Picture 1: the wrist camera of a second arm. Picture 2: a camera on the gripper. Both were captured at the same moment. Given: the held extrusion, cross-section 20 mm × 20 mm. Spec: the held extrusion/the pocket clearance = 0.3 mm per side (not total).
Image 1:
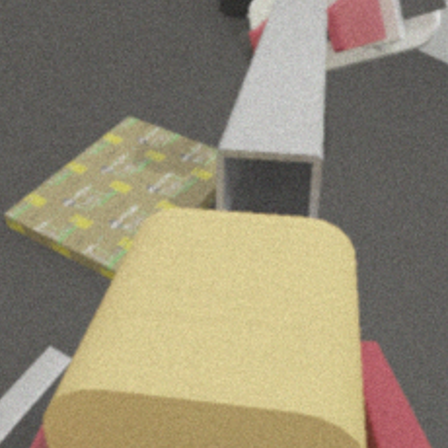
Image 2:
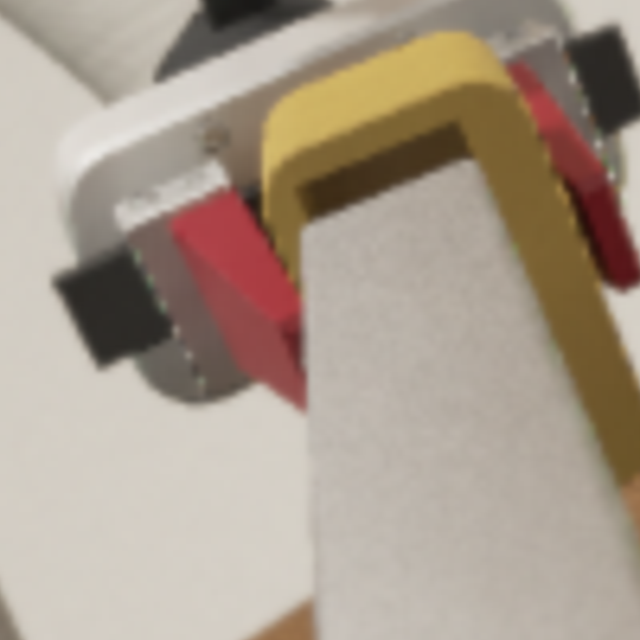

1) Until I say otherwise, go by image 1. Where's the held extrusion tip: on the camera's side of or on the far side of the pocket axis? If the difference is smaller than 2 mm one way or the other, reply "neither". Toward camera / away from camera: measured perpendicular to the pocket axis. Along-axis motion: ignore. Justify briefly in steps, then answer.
Image 1: tip at [266, 198], pocket at [254, 289]
Image 2: tip at [424, 279], pocket at [410, 233]
Let g be the gap along the axis, d the offset away from image 1's camera, and s the offset to the right in image 1
s ≈ -0.7 mm
In image 1 it looks 17.8 mm out along the axis: 0.63 g - 0.77 d = 17.8
In image 2 it looks 5.0 mm out along the axis: 0.25 g + 0.93 d + 0.28 s = 5.0
Solving: g = 26.4 mm, d = -1.5 mm
Answer: neither

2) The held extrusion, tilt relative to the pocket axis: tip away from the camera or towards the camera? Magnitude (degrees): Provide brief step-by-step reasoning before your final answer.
Tip at [266, 198]
50 mm back along its center line: [284, 105]
If it were straight, that would be at [284, 105]
The difference has a component of 0.0 px towards the camera
At about 3.55 px/mm, that's 0.0 / 3.55 = 0.0 mm
Its tail end leans asin(0.0 / 50) = 0° that way
Answer: 0°

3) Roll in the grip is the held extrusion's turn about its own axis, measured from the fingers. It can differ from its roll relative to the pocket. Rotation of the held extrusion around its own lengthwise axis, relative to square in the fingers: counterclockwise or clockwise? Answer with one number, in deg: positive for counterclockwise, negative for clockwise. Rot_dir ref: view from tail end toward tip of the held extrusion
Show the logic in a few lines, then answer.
Across its tip, its midline runs from [216, 194] to [318, 202]
Square in the fingers, that would run from [219, 210] to [316, 185]
So it's rolled about 21° counterclockwise
Answer: 21

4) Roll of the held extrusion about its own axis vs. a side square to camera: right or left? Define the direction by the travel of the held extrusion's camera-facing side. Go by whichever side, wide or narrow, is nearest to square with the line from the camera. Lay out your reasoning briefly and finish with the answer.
Across its tip, its midline runs from [216, 194] to [318, 202]
Square to the camera, that would run from [216, 188] to [317, 207]
So it's rolled about 8° left
Answer: Left

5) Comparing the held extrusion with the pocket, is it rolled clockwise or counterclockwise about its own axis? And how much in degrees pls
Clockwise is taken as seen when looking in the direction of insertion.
0°
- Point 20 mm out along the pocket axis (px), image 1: [266, 222]
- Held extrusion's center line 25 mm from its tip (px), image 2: [442, 352]
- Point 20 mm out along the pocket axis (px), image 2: [421, 279]
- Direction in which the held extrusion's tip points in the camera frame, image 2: [-0.16, -0.37, 0.92]
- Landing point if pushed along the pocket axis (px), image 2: [408, 218]
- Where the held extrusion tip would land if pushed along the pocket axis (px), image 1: [251, 280]
